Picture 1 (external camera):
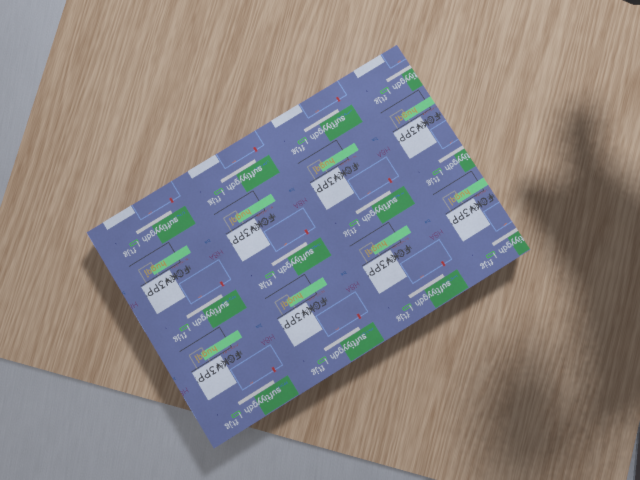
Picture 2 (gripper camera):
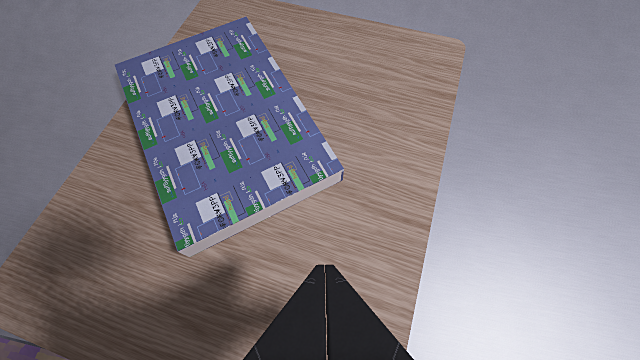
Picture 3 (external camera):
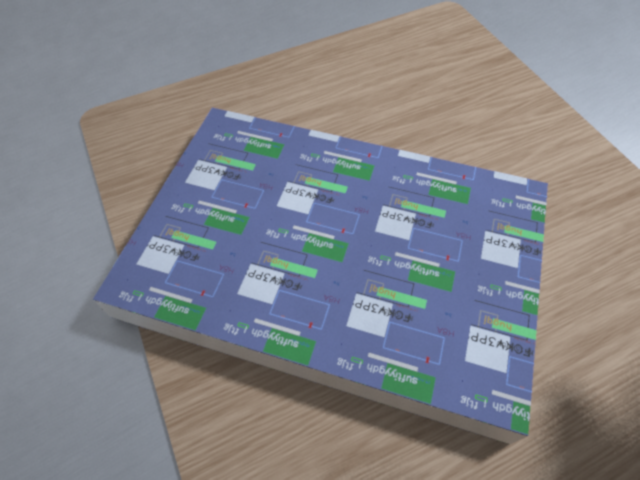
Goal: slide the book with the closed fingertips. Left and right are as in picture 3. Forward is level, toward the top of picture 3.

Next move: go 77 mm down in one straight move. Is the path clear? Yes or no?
Yes
